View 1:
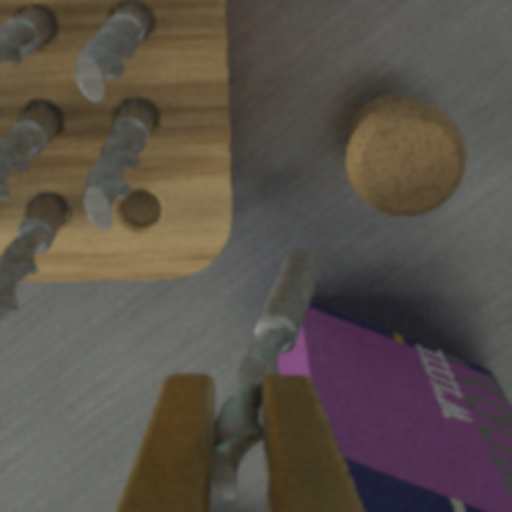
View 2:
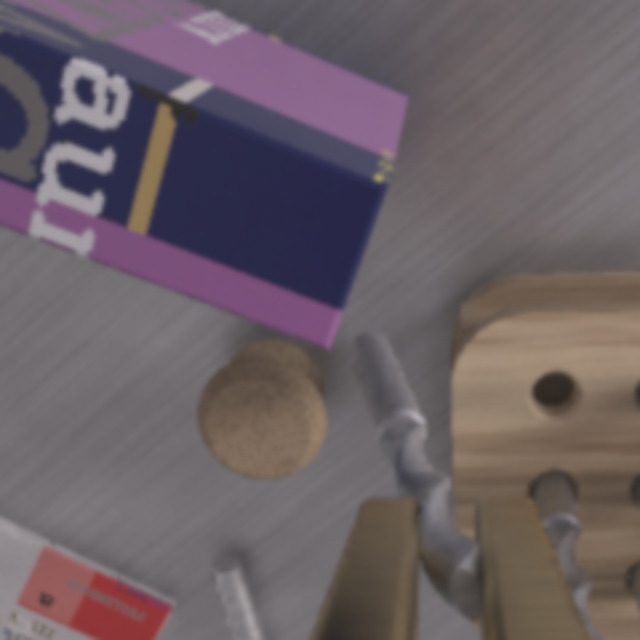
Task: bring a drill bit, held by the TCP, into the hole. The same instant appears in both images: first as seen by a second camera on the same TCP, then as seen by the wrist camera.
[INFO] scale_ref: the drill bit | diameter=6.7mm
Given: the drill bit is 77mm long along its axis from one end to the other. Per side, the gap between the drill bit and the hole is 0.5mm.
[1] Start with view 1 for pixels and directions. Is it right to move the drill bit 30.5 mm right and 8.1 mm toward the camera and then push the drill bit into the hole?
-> No. That move goes the wrong way. Tilt the drill bit's tail end 11° right, pivoting on its leading end. Move the drill bit 30.5 mm left and 8.1 mm toward the camera. Then push it straight in.

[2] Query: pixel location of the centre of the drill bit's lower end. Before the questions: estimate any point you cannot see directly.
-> (302, 264)

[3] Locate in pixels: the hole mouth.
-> (140, 210)

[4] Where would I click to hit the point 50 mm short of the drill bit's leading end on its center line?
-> (259, 379)

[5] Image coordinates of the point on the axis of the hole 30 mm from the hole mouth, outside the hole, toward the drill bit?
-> (125, 264)

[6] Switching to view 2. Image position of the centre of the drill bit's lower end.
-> (369, 350)

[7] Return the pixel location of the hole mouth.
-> (554, 395)

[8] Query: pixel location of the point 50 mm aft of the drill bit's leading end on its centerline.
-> (422, 483)

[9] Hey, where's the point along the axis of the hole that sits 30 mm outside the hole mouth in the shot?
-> (573, 469)

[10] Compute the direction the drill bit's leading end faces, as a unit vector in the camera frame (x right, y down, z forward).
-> [-0.19, -0.48, 0.86]

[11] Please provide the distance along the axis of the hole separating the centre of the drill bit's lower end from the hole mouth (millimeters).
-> 4.3 mm

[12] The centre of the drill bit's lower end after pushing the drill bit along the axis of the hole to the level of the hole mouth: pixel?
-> (370, 342)

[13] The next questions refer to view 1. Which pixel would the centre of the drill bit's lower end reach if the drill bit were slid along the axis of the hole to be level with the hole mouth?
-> (301, 256)

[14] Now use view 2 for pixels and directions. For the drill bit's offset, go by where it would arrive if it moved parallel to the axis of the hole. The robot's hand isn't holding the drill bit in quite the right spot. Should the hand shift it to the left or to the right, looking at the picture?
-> It should shift it to the right.

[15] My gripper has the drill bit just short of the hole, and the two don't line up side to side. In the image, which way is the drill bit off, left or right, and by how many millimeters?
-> Left, 29.7 mm

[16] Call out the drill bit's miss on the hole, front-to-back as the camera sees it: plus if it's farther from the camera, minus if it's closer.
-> -10.8 mm

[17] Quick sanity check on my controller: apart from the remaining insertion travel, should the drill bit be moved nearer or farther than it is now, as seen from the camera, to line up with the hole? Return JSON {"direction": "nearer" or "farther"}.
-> {"direction": "farther"}
